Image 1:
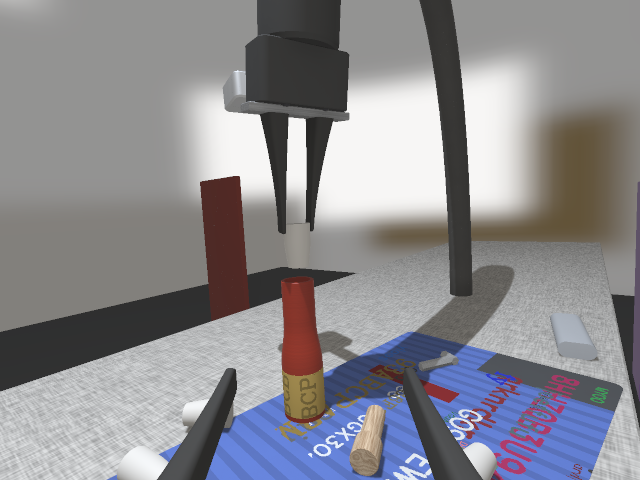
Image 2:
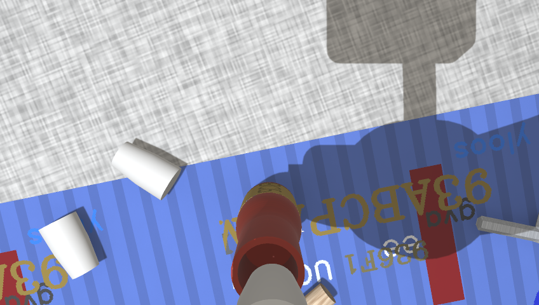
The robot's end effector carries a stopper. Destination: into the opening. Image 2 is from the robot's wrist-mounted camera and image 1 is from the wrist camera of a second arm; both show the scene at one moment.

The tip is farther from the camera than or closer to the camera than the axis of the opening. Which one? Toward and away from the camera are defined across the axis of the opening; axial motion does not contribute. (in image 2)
farther
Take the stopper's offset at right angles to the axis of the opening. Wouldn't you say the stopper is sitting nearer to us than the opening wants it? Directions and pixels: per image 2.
No
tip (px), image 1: (298,266)
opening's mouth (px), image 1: (297,279)
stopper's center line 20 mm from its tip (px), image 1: (297,243)
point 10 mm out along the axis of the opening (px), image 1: (296,268)
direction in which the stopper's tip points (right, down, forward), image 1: [0.05, 0.99, 0.09]
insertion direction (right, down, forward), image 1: [0.05, 0.99, 0.09]
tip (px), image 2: (271,287)
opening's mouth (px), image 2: (267,273)
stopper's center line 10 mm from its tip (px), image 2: (272,299)
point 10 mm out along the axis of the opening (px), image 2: (267,283)
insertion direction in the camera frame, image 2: [0.00, -0.08, 1.00]
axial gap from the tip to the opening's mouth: 11.4 mm
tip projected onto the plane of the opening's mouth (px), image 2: (271,276)
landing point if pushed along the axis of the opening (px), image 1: (299,279)
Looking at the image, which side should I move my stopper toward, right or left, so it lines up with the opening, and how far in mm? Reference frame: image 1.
Left, 1.9 mm
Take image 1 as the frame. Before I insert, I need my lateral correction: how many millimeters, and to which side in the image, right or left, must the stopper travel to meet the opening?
1.9 mm, left
